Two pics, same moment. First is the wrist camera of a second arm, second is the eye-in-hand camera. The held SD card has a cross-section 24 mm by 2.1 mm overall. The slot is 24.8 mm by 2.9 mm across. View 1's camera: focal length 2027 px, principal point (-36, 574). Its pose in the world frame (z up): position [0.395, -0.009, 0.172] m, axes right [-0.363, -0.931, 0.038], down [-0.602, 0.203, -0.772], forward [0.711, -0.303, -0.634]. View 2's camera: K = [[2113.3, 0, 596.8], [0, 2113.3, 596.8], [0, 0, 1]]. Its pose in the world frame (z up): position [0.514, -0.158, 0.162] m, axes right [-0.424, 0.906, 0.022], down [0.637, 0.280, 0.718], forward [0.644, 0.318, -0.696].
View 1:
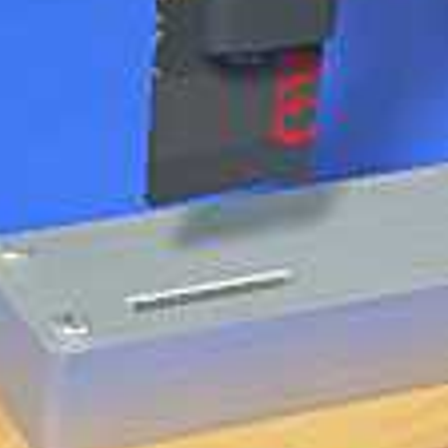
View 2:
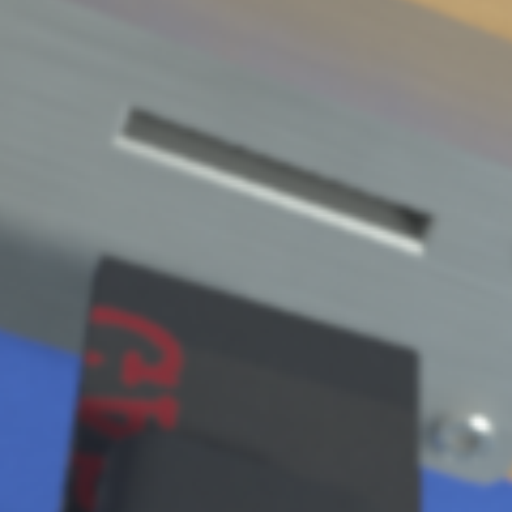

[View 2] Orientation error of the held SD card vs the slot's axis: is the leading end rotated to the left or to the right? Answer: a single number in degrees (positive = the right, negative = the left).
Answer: -3
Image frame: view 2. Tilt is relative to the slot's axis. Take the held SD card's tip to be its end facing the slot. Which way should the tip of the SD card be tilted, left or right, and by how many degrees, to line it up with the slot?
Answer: Right, 3 degrees
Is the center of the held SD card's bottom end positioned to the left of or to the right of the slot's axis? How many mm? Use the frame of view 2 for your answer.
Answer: 0.0 mm
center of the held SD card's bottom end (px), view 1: (227, 188)
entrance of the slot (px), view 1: (213, 291)
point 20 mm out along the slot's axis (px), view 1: (230, 165)
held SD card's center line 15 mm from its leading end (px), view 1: (236, 89)
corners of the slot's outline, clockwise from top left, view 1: (130, 300), (286, 272), (295, 282), (138, 310)
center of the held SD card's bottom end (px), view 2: (260, 311)
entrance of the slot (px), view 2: (278, 181)
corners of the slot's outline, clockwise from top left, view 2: (129, 110), (433, 220), (419, 247), (119, 140)
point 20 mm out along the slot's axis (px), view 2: (255, 343)
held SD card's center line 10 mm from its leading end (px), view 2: (254, 403)
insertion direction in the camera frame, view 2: [-0.02, -0.72, 0.70]
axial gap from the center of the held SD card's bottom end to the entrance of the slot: 16.4 mm
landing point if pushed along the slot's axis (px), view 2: (278, 181)
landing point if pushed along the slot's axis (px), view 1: (213, 291)
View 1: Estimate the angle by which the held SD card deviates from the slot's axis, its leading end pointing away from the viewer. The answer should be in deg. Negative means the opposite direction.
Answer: 2
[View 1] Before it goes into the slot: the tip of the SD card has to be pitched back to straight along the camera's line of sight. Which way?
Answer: Toward the lens
